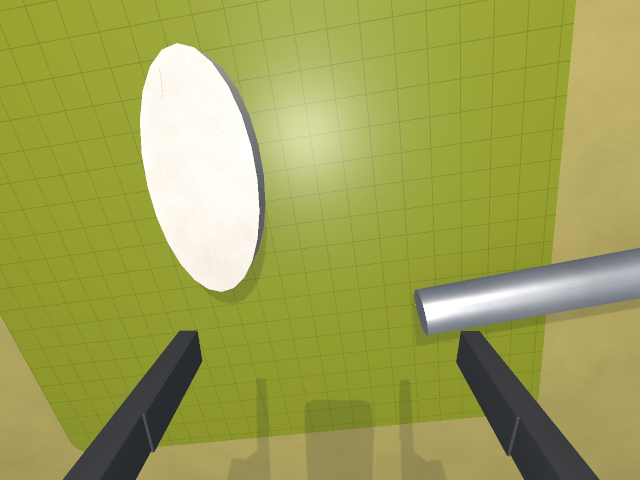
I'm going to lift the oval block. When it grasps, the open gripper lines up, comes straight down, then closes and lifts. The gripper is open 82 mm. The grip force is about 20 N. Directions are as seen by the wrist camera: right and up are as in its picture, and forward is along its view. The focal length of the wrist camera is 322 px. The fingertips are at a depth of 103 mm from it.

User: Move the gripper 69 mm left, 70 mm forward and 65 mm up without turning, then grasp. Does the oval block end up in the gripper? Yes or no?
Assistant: Yes

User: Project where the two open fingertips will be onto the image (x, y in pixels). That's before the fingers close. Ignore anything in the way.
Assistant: [119, 181] and [271, 180]

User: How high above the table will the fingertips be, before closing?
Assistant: 7 mm
